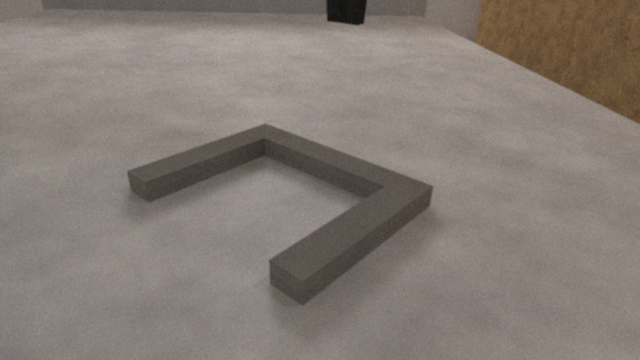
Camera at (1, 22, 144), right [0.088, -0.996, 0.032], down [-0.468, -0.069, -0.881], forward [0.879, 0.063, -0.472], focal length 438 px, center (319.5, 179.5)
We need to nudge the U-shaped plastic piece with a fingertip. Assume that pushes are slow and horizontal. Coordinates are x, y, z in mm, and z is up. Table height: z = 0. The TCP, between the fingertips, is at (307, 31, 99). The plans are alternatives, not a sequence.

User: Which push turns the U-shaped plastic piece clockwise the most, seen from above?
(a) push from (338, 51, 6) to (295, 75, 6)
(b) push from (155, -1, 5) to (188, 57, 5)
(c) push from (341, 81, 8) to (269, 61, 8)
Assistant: (b)

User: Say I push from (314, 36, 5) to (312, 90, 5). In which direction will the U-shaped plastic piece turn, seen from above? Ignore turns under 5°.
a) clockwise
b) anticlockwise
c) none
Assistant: b

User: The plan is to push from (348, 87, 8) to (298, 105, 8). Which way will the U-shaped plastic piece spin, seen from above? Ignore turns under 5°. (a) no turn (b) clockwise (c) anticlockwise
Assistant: c

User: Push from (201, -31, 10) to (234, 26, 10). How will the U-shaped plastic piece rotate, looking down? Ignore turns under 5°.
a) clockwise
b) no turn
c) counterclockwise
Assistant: b

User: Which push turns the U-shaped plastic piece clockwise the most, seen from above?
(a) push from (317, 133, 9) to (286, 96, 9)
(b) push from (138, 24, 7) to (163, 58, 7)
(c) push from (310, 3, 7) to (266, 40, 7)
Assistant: (b)

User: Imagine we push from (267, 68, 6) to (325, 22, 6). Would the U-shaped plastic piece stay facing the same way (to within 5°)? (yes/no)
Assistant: no
